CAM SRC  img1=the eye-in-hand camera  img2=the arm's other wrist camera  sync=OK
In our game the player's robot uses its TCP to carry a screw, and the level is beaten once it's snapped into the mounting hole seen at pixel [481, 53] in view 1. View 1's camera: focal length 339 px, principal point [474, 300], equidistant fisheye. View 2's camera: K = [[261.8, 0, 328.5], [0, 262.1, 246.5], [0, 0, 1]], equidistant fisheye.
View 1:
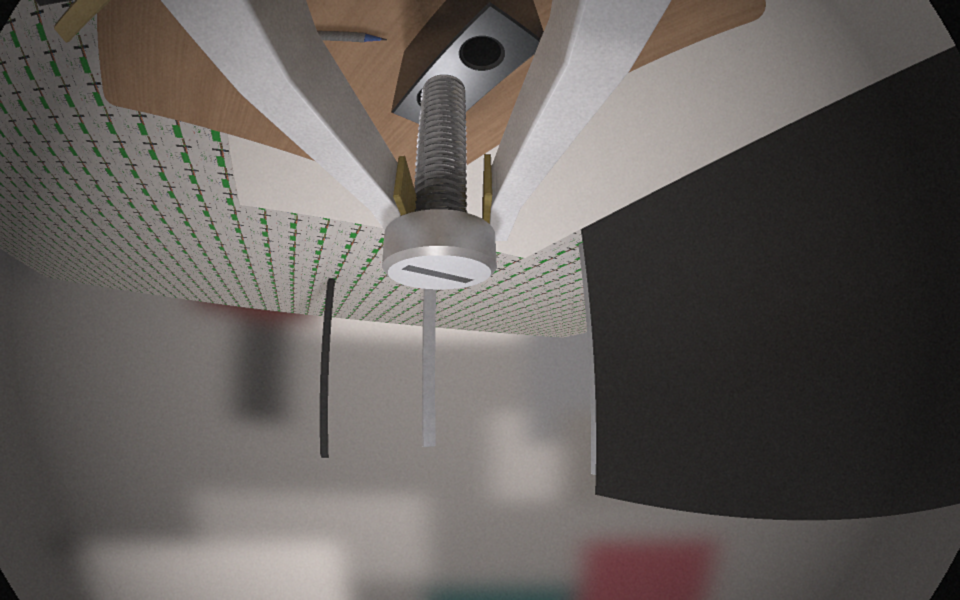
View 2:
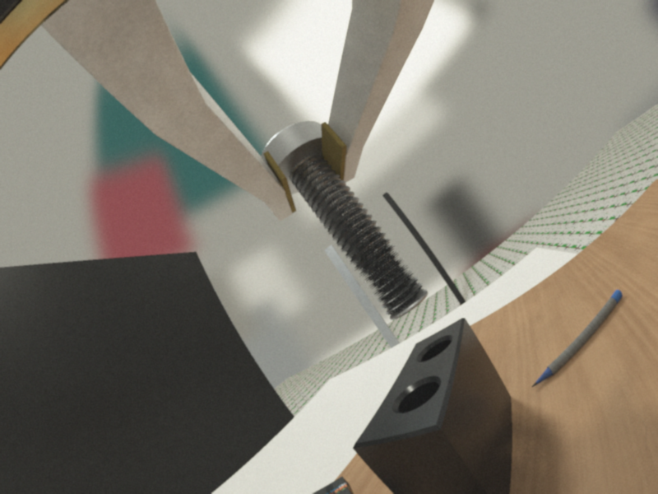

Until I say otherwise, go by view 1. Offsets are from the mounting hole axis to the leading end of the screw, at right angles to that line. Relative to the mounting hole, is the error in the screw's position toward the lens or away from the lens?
Toward the lens

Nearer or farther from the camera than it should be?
nearer

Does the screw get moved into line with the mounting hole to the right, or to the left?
right

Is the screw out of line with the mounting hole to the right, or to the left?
left
